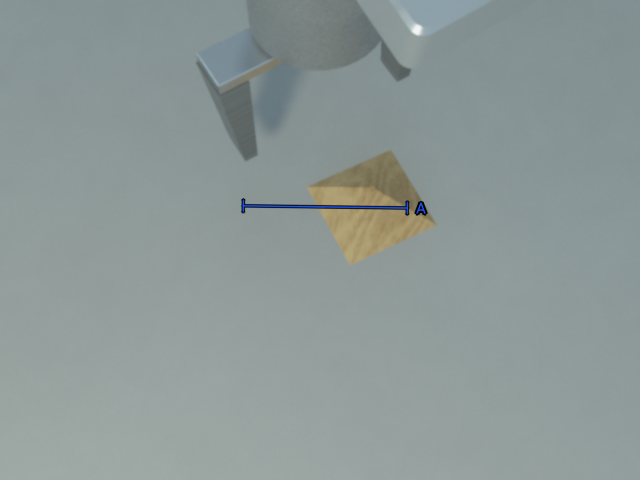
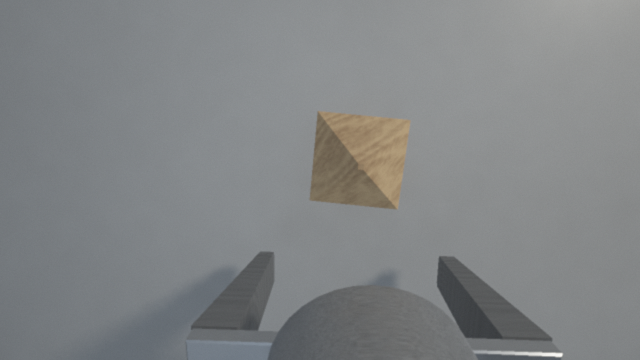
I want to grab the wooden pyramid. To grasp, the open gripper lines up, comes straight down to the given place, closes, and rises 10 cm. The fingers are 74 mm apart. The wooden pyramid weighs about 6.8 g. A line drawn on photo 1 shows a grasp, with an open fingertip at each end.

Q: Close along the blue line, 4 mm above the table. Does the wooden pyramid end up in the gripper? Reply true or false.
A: false
